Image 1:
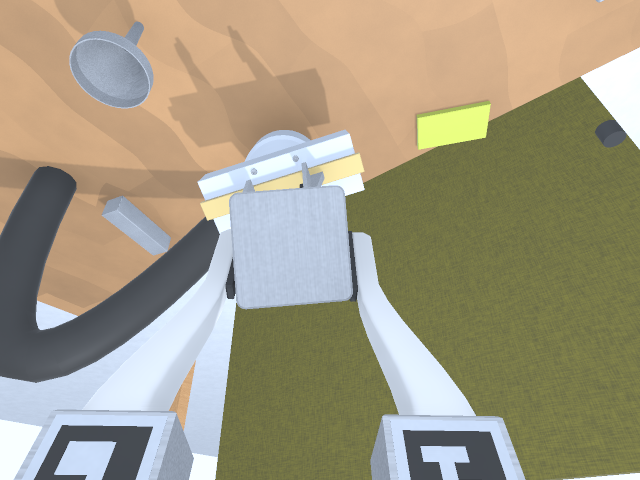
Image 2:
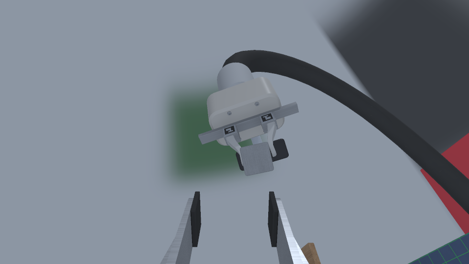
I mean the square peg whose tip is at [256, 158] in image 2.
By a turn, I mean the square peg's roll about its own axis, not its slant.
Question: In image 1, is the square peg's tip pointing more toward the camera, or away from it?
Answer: away

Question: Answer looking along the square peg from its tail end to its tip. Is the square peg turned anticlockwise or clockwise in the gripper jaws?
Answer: anticlockwise

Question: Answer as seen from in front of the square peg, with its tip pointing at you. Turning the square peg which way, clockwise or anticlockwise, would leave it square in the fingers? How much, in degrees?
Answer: 6° anticlockwise
